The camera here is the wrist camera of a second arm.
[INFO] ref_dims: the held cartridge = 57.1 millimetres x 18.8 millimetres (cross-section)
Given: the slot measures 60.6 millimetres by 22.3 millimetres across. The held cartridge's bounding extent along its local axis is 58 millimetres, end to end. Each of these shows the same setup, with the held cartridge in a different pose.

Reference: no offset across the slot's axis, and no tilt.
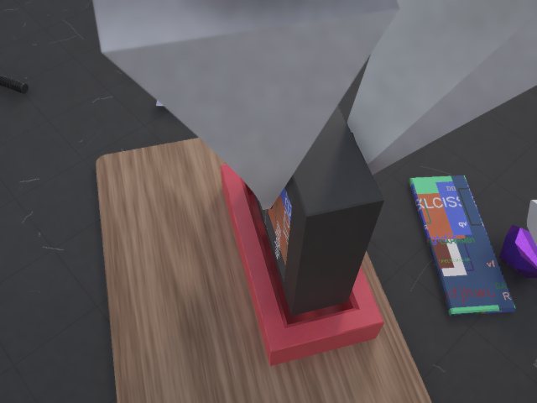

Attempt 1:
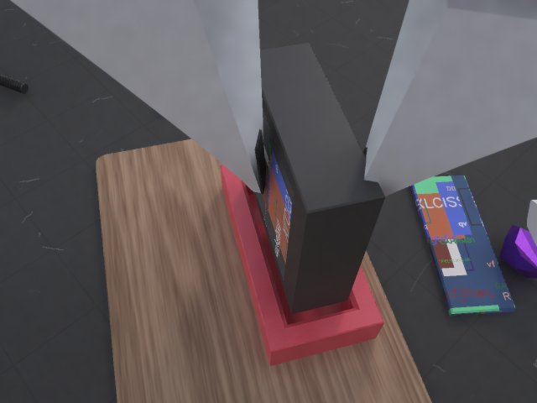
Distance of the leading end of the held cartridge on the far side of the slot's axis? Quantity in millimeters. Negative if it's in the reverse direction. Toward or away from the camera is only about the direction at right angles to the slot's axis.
0

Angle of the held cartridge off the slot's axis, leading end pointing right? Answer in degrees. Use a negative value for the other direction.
0

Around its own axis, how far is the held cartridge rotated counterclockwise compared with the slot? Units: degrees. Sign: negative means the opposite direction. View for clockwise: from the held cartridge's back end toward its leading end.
0

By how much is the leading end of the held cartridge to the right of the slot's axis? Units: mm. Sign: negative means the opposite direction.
0
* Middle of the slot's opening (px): [294, 235]
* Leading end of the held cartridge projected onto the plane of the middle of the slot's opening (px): [293, 235]
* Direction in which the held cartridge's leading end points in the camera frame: [-0.02, 0.58, 0.82]

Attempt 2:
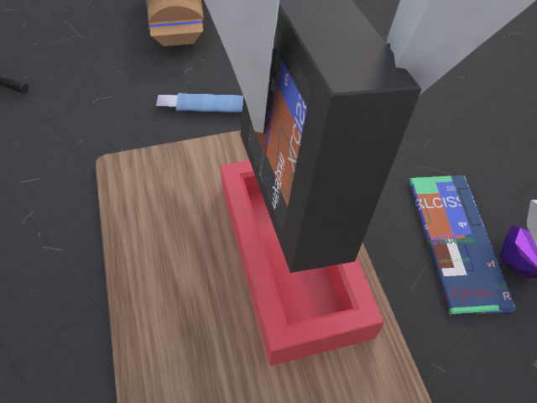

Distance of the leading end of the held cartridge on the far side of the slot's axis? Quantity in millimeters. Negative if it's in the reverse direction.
-1

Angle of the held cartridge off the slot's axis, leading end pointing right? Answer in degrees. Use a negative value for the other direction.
-4

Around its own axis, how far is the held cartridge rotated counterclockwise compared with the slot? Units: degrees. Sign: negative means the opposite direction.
0

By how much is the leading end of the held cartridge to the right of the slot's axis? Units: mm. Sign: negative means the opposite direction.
-2
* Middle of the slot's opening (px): [294, 235]
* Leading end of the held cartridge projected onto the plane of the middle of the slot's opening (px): [287, 237]
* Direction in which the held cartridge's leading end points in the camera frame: [-0.10, 0.68, 0.73]

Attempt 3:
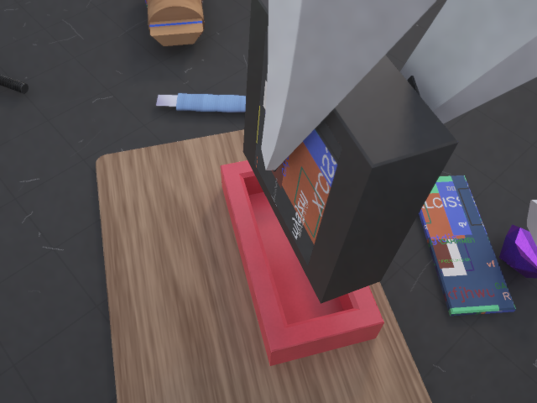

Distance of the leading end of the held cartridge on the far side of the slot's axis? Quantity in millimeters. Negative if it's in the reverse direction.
-7

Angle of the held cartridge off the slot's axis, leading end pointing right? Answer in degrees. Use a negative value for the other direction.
-3

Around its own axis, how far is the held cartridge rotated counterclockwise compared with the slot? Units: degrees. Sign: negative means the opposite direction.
8

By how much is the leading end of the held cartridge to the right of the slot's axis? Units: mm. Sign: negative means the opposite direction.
3
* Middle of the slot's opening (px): [294, 235]
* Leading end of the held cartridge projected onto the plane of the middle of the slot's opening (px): [300, 253]
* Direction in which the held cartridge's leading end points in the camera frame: [-0.08, 0.59, 0.81]

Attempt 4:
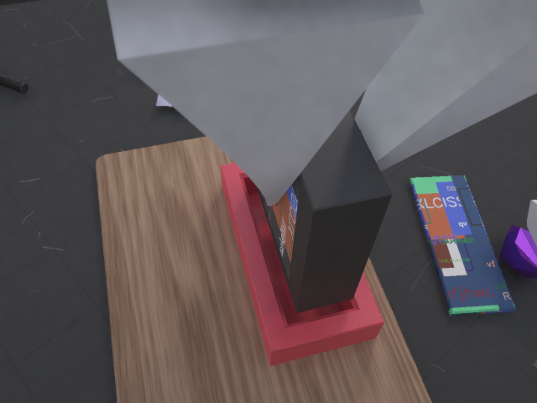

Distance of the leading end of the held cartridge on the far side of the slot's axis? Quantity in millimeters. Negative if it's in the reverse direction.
0

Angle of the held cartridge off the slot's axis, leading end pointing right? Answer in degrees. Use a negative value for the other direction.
0

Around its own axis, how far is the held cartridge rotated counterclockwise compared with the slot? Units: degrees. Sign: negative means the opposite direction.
0

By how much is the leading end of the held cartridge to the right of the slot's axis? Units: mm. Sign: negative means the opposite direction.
1
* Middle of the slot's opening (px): [294, 235]
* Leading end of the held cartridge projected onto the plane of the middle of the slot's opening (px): [298, 235]
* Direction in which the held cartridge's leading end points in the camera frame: [-0.02, 0.58, 0.82]

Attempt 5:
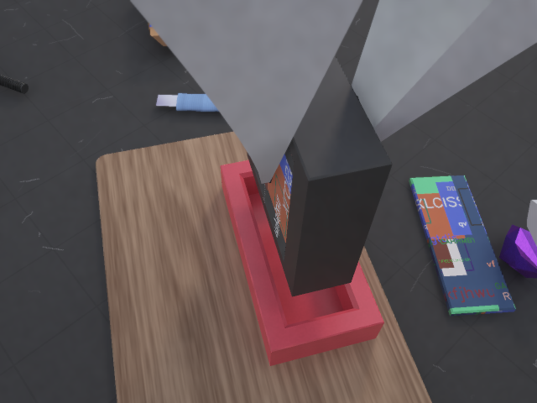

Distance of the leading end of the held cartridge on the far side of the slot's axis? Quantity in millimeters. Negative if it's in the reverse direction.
1

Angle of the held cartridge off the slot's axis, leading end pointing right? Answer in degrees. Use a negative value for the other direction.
0

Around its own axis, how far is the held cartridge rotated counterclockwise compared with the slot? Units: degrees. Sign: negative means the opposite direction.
0

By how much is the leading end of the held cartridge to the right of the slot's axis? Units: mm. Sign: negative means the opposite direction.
-1
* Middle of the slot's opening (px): [294, 235]
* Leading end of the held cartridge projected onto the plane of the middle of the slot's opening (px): [292, 232]
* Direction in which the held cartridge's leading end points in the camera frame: [-0.02, 0.58, 0.82]

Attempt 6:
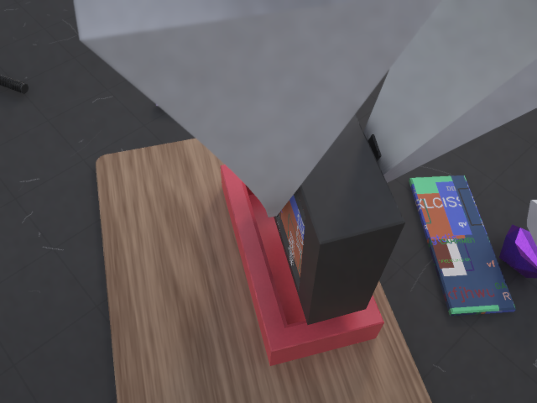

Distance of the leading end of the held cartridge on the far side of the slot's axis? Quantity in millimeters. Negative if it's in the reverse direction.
-4

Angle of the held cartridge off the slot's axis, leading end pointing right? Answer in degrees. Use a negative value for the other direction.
2

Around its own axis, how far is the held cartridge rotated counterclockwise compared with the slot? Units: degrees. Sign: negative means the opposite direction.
0

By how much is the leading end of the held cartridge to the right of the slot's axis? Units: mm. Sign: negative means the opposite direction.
5
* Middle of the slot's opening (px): [294, 235]
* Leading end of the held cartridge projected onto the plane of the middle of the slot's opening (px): [307, 247]
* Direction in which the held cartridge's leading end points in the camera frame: [0.02, 0.50, 0.86]

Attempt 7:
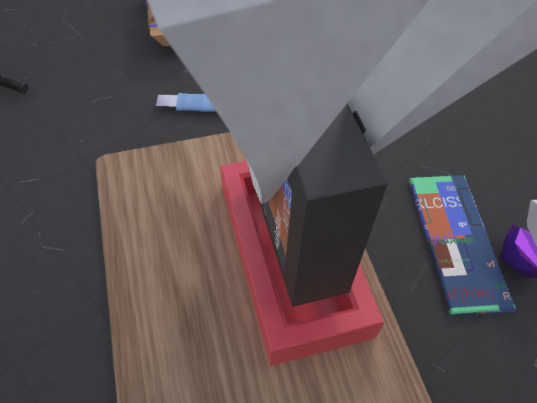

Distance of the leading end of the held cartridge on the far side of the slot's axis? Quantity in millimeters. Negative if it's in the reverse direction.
1

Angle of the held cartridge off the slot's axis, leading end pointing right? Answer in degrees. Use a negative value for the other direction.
0

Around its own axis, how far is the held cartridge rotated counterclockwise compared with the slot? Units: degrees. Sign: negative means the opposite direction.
0

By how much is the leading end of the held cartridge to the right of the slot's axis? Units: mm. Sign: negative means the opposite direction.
0
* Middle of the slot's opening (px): [294, 235]
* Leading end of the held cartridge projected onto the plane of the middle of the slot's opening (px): [293, 233]
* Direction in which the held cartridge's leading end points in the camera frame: [-0.02, 0.58, 0.82]
